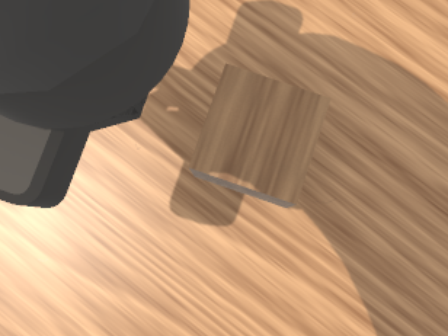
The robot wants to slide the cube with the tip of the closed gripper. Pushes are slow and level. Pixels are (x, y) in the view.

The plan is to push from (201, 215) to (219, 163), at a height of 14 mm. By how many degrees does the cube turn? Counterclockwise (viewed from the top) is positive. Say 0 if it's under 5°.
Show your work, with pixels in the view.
In the view, it goes mostly up.
The center of mass is at (257, 140).
The push's line passes left of the center of mass.
Pushing up, left of the center of mass, turns it clockwise.
Answer: -22
